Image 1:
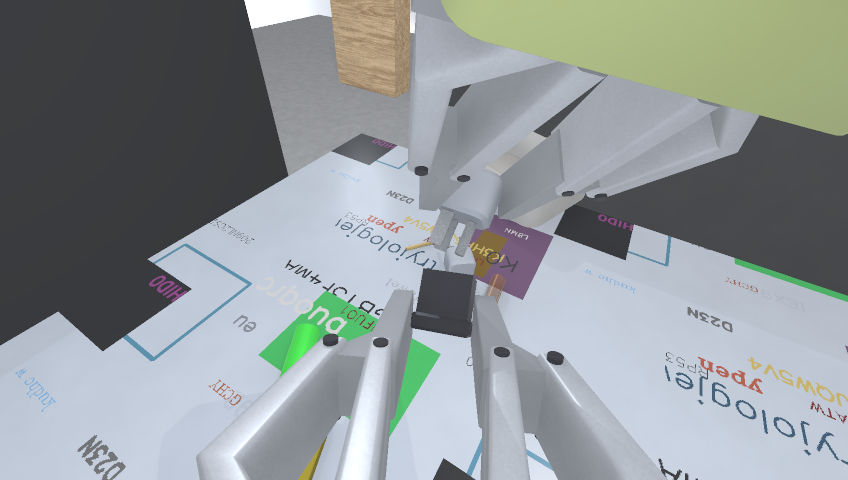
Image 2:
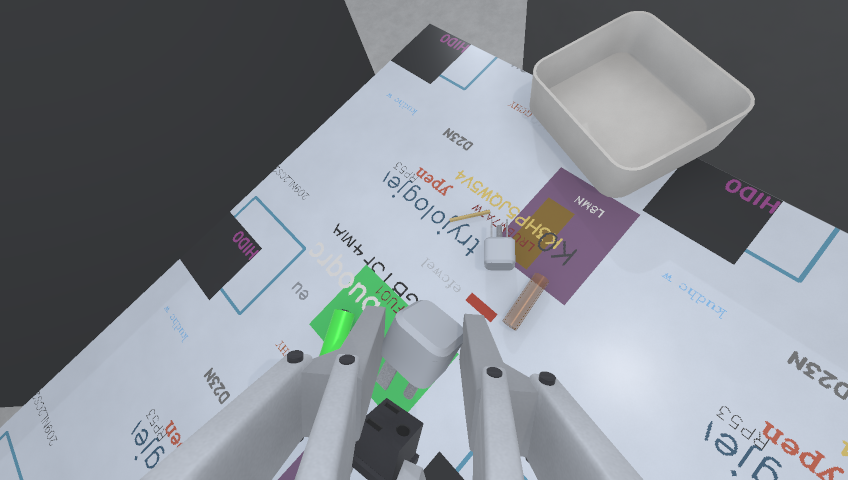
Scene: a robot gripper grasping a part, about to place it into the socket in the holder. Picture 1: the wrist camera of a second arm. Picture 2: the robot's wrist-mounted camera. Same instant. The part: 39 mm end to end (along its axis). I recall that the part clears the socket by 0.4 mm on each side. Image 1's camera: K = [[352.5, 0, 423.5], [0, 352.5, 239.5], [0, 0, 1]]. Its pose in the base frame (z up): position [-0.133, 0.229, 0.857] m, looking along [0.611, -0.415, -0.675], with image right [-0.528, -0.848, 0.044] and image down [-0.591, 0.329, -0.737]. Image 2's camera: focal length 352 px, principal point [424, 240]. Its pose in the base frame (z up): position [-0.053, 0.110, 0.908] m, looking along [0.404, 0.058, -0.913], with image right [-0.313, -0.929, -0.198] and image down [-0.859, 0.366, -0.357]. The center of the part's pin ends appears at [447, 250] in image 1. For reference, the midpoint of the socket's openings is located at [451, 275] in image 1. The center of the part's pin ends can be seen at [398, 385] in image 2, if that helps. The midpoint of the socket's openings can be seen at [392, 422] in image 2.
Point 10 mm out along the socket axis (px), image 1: [454, 252]
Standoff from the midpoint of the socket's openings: 12 mm
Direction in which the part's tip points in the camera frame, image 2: [-0.39, 0.82, 0.42]
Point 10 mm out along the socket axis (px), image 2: [396, 404]
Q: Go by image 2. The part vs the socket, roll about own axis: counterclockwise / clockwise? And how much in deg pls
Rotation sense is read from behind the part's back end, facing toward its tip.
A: 0°
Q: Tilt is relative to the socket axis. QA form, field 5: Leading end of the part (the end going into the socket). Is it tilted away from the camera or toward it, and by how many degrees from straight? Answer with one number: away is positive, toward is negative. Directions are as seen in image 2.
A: 7°
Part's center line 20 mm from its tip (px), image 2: [415, 355]
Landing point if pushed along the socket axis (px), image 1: [443, 276]
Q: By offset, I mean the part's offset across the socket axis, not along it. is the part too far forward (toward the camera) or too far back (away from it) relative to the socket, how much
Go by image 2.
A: too far back, 9 mm
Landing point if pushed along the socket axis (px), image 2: [393, 406]
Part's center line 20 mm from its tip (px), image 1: [463, 212]
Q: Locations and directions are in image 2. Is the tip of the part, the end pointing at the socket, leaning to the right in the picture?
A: No
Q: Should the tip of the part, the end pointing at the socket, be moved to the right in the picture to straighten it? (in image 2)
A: Yes
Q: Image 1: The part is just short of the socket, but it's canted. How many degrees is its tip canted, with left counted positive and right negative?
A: +14°
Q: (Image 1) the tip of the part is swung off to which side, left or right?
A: left
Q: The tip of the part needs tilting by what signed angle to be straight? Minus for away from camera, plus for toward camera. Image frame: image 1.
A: +3°
